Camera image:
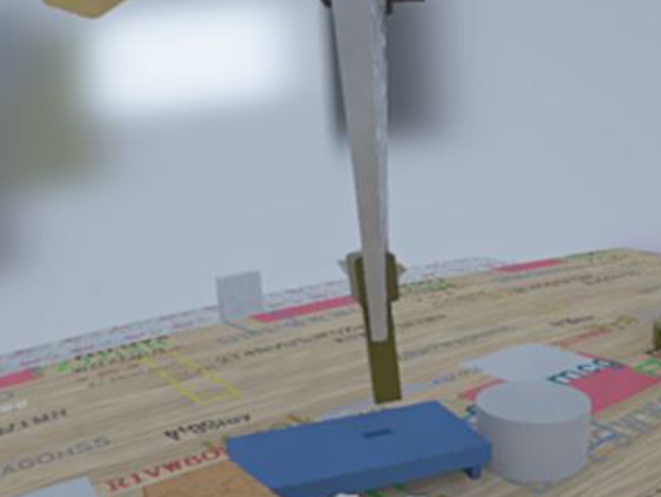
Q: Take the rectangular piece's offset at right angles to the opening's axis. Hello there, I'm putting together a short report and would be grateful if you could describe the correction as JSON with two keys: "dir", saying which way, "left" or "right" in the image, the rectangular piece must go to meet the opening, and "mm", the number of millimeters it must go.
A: {"dir": "left", "mm": 3.9}
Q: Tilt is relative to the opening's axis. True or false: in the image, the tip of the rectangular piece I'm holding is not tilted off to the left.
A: True
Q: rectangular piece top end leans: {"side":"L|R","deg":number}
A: {"side":"L","deg":4}
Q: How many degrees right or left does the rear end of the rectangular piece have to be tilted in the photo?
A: 4° right.
